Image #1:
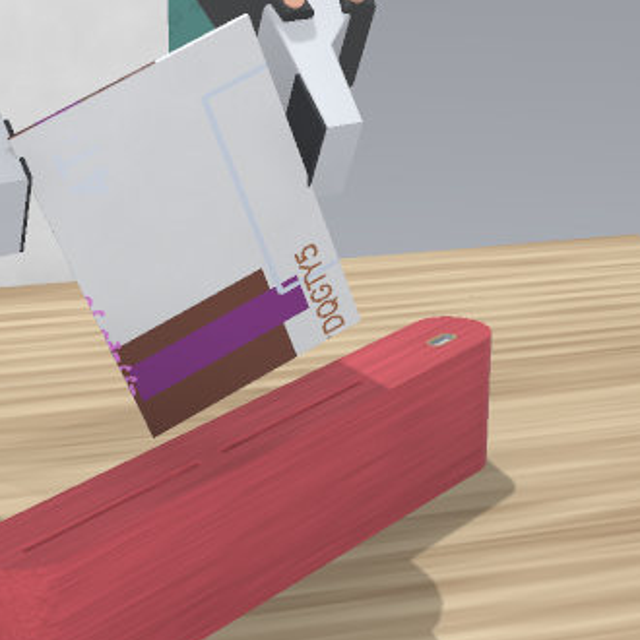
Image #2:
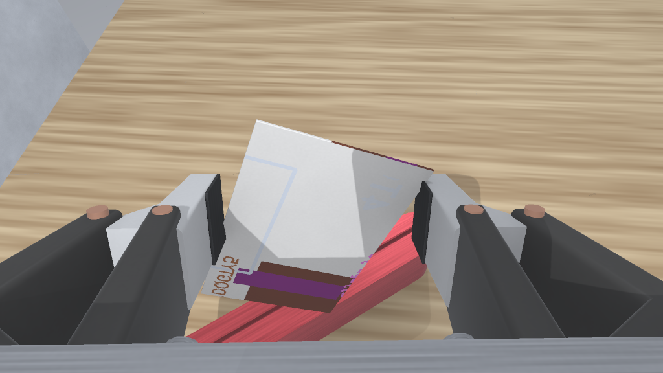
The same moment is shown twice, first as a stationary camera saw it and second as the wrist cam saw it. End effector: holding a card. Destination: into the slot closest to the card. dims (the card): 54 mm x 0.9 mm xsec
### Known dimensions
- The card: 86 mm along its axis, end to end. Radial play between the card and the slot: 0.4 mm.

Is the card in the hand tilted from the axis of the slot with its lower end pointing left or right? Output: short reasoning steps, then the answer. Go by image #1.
Lower end at (258, 378)
50 mm back along its center line: (187, 211)
If it were straight, that would be at (258, 163)
The difference has a component of 69.2 px left
At about 4.72 px/mm, that's 69.2 / 4.72 = 14.7 mm
Its back end leans asin(14.7 / 50) = 17° that way, so its lower end points right
=> right
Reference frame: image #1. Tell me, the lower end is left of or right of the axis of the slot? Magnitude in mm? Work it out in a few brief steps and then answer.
Lower end at (258, 378), slot at (295, 413)
Gap along the axis ≈ 12.4 mm
Pushed straight in, it lands at (258, 428)
Its miss has a component of 37.2 px left
Scale that way ≈ 4.37 px/mm
Offset = 37.2 / 4.37 = 8.5 mm
=> left, 8.5 mm
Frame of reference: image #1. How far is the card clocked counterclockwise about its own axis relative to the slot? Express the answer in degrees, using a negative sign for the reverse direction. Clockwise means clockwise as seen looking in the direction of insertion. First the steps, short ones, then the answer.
Across its lower end, its midline runs from (158, 434) to (355, 322)
Matched to the slot, that would run from (194, 458) to (318, 302)
So it's rolled about 30° clockwise
=> -30
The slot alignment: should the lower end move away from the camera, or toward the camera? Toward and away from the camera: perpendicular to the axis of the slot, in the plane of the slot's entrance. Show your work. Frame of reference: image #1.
Image #1: lower end at (258, 378), slot at (295, 413)
Image #2: lower end at (268, 303), slot at (245, 325)
Let g be the gap along the axis, d the offset away from image #1's camera, and s the offset to the right in image #1
s ≈ -8.5 mm
In image #1 it looks 7.9 mm out along the axis: 0.92 g + 0.38 d = 7.9
In image #2 it looks 11.9 mm across the axis (right is positive): -0.9 d - 0.44 s = 11.9
Solving: g = 12.3 mm, d = -9.1 mm
=> away
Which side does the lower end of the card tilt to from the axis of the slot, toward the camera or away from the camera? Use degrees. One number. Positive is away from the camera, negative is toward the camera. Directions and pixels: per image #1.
+22
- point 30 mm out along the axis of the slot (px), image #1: (296, 291)
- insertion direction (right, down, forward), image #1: [-0.04, 0.93, 0.35]
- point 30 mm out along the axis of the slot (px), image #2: (228, 302)
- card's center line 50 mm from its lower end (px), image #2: (308, 226)
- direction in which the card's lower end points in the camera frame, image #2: [-0.37, 0.69, 0.62]
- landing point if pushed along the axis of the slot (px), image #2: (273, 312)
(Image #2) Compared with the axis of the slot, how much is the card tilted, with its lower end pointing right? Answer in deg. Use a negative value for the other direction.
-24
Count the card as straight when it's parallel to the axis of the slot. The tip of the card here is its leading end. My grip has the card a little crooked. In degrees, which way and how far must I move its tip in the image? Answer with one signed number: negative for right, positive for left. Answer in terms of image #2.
-24°
